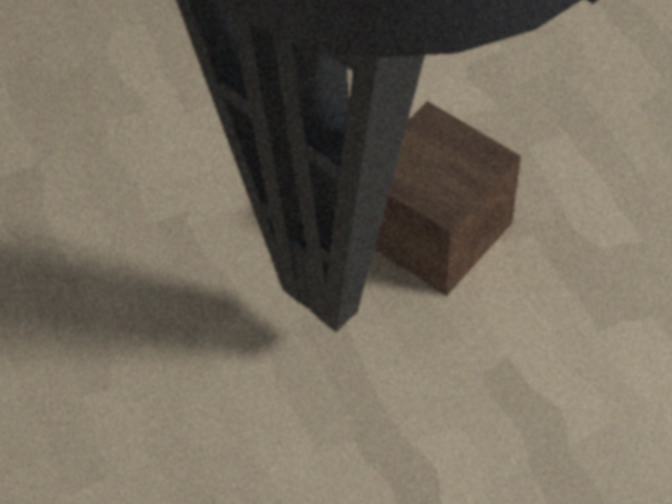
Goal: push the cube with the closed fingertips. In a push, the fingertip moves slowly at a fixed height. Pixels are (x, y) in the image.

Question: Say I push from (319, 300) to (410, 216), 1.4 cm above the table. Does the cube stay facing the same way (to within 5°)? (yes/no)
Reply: yes
